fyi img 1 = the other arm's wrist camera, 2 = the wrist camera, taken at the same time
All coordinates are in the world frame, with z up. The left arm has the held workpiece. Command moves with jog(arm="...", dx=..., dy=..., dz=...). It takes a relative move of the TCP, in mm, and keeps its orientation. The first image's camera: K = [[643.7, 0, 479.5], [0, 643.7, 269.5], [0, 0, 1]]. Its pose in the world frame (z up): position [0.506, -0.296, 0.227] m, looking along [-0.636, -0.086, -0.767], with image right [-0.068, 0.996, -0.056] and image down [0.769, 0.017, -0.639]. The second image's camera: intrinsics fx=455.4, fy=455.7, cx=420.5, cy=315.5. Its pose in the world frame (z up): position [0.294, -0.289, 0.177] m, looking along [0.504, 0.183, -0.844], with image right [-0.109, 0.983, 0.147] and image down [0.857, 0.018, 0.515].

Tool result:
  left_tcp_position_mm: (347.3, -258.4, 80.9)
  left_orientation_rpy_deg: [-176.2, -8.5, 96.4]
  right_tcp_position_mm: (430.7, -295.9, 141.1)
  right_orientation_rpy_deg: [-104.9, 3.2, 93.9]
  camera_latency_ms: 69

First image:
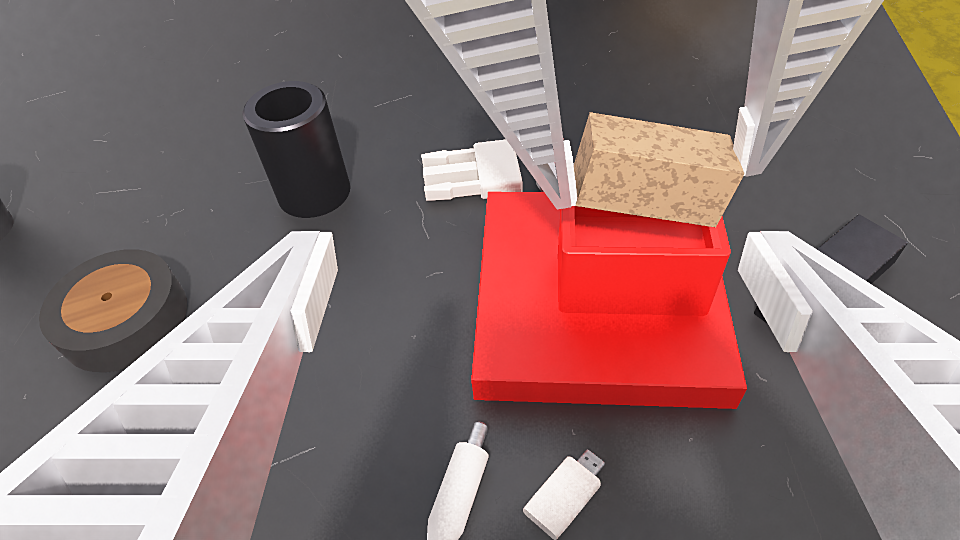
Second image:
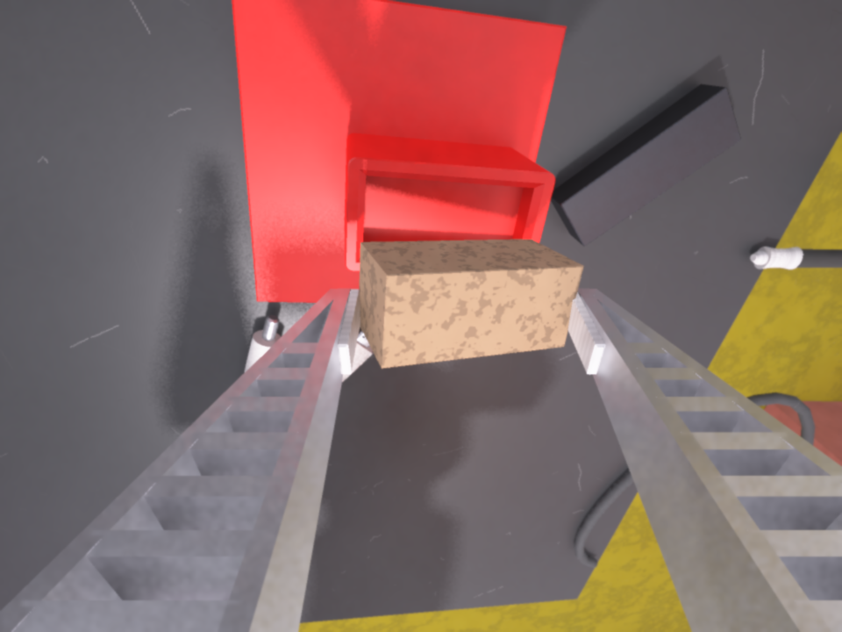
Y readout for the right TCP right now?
-295.9 mm
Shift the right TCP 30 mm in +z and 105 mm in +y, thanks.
jog(arm="right", dx=0.0, dy=105.0, dz=30.0)
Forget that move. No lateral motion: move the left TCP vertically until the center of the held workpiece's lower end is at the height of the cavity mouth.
jog(arm="left", dx=0.0, dy=0.0, dz=-19.9)
